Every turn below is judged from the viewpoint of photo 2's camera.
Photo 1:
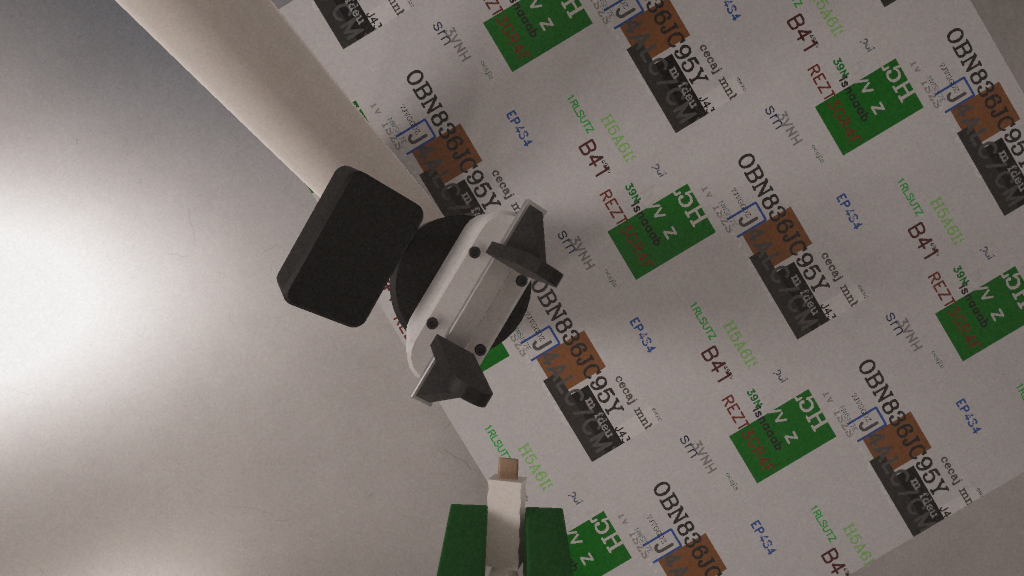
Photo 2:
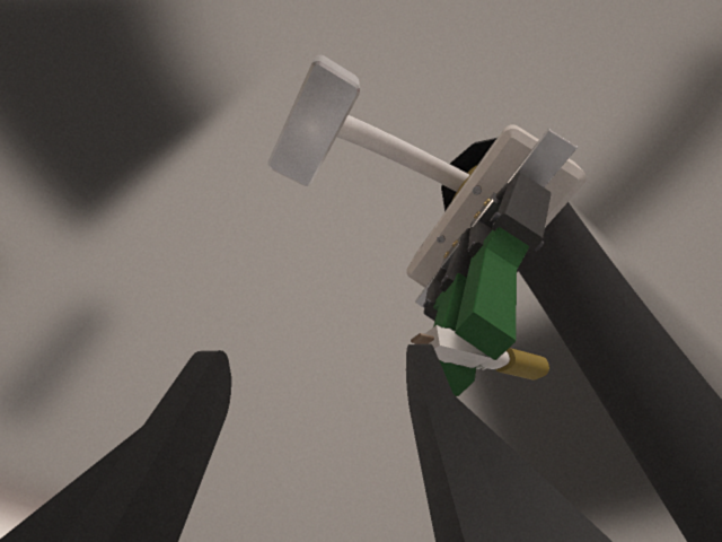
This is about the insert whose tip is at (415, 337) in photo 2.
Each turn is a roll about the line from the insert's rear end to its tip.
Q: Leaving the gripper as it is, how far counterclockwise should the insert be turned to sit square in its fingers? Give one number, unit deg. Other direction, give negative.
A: +15.7
